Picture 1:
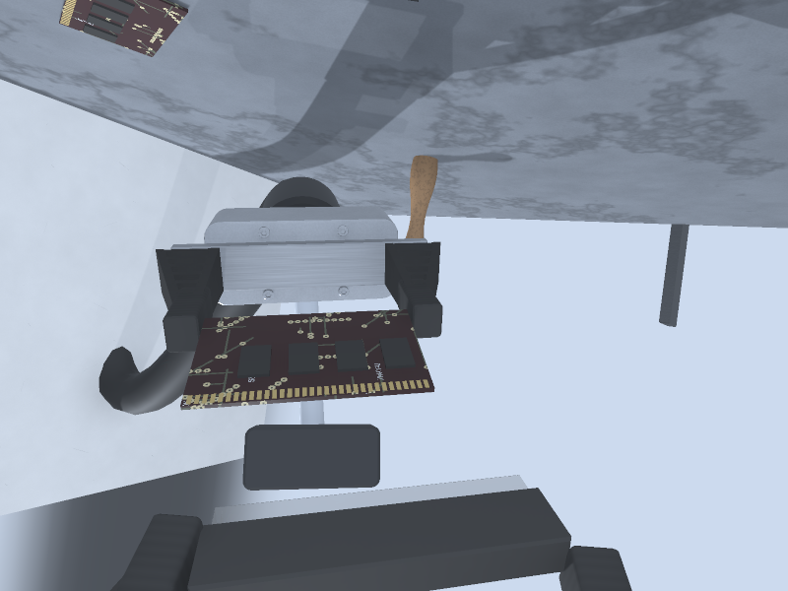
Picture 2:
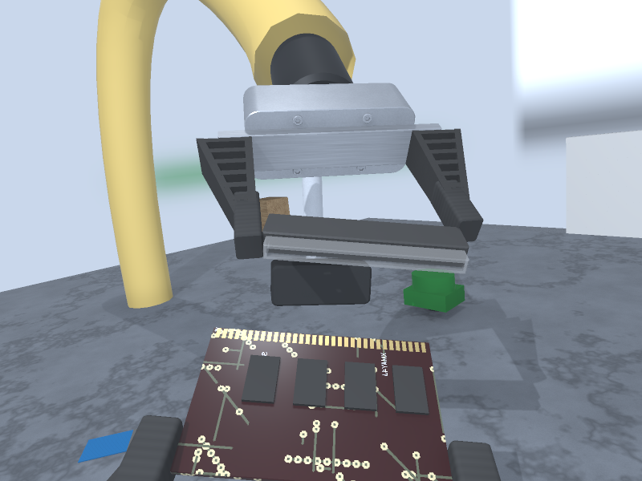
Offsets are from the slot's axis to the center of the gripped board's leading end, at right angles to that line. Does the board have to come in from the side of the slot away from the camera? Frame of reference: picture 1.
No
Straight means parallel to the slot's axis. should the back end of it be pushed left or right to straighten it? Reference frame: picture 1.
left
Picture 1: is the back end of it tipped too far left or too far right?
right
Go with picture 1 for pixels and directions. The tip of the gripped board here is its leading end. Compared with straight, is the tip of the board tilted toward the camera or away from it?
The tip is tilted 12° away from the camera.
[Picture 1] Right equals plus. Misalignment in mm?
-11.7 mm
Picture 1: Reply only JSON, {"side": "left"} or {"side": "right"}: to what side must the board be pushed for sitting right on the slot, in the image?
{"side": "right"}
